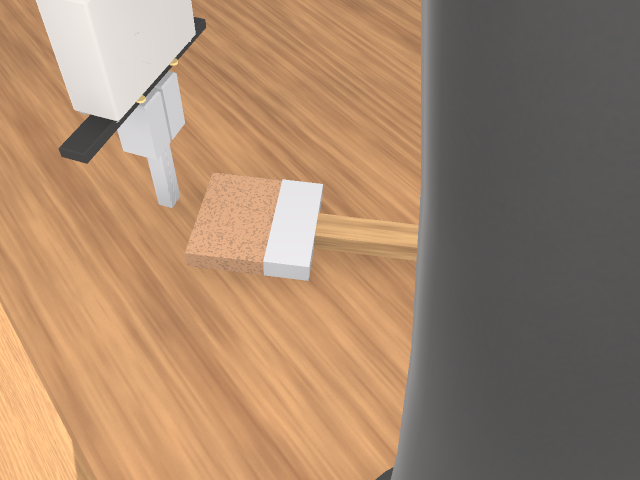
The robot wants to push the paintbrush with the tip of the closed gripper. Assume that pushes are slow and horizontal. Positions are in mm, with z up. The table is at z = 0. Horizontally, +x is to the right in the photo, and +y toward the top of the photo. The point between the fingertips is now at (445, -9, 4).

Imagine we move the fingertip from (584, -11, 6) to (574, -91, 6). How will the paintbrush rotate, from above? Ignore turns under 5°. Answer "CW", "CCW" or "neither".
CW
